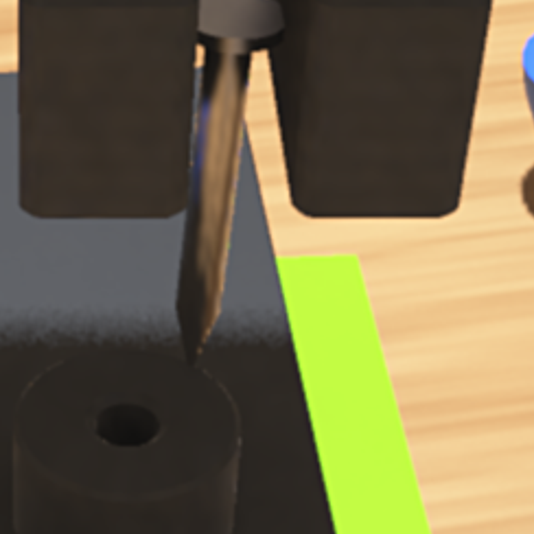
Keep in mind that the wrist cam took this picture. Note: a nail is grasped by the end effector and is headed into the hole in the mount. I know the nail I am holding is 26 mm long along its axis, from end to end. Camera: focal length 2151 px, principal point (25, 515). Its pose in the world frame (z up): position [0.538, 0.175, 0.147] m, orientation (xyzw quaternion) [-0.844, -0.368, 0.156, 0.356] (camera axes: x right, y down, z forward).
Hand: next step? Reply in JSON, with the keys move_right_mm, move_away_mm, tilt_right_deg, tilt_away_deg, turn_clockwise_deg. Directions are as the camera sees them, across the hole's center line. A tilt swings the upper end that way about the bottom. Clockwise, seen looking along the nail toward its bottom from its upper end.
{"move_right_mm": -4.1, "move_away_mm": -5.9, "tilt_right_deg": -2, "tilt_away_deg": -5, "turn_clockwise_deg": 0}

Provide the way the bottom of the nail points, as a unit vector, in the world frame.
[0.03, -0.09, -1.00]

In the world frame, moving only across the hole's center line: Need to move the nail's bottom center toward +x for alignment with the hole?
yes

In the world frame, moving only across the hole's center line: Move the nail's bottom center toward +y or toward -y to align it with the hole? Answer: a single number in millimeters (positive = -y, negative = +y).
7.1

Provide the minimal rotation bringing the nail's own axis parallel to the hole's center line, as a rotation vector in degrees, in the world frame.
[5, 2, 0]

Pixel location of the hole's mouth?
(127, 418)

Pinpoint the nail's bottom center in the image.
(190, 363)

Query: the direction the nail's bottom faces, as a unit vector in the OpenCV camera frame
[-0.05, 0.77, 0.64]

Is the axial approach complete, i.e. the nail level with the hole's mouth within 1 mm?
yes

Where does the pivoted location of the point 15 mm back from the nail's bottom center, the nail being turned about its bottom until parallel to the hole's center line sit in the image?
(203, 185)

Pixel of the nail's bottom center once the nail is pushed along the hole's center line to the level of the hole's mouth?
(190, 365)
